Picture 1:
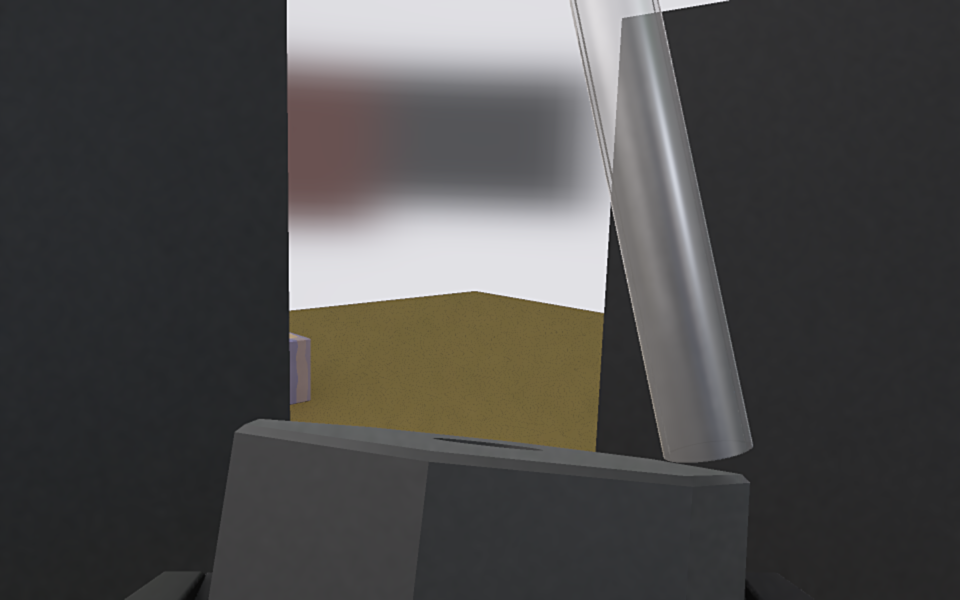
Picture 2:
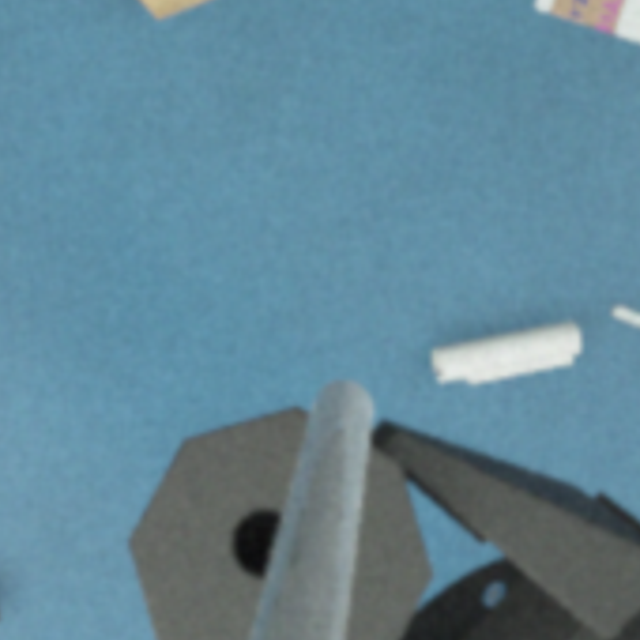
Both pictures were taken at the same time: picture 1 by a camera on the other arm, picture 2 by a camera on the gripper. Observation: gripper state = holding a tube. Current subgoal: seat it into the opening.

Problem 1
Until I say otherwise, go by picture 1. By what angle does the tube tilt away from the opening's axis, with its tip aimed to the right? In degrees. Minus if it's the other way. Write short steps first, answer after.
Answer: Tip at (707, 450)
30 mm back along its center line: (648, 170)
If it were straight, that would be at (723, 176)
The difference has a component of 79.1 px to the left
At about 9.58 px/mm, that's 79.1 / 9.58 = 8.3 mm
Its back end leans asin(8.3 / 30) = 16° that way, so its tip points to the right
Answer: 16
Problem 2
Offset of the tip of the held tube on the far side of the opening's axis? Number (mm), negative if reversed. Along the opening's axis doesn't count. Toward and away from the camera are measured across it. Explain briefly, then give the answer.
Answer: Tip at (707, 450), opening at (487, 444)
Gap along the axis ≈ 1.6 mm
Pushed straight in, it lands at (706, 466)
Its miss has a component of 2.7 px further from the camera
Scale that way ≈ 0.3 px/mm
Offset = 2.7 / 0.3 = 9.0 mm
Answer: 9.0
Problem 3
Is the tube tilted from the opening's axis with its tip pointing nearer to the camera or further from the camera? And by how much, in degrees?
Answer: 10° further
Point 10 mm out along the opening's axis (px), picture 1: (498, 342)
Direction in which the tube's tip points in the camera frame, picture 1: [0.20, 0.98, -0.03]
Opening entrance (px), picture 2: (266, 543)
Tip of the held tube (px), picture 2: (342, 408)
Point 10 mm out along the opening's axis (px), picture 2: (267, 544)
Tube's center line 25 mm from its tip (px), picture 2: (334, 451)
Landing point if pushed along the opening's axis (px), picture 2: (341, 409)
